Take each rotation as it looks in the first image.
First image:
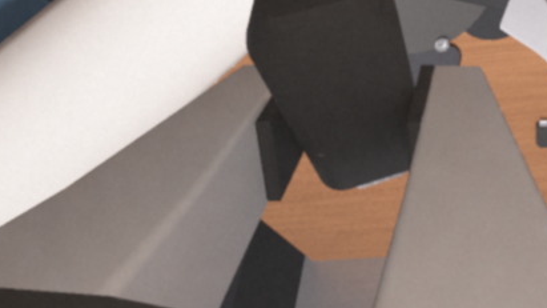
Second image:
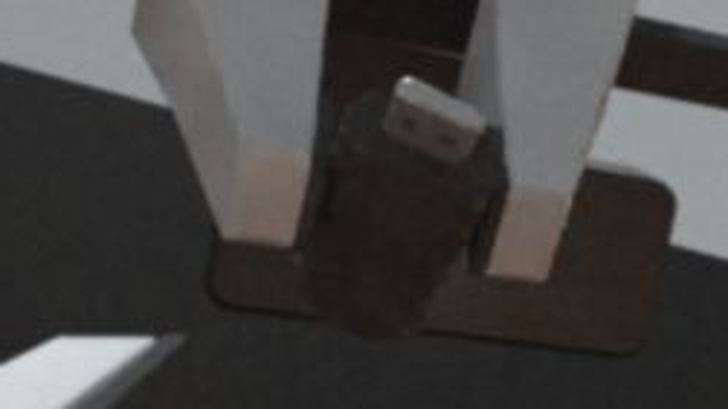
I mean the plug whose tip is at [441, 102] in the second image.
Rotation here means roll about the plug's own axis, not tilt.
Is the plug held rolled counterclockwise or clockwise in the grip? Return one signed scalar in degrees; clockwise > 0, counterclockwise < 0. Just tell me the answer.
-19
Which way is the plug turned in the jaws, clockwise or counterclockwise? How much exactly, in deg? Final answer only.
Counterclockwise, 19 deg
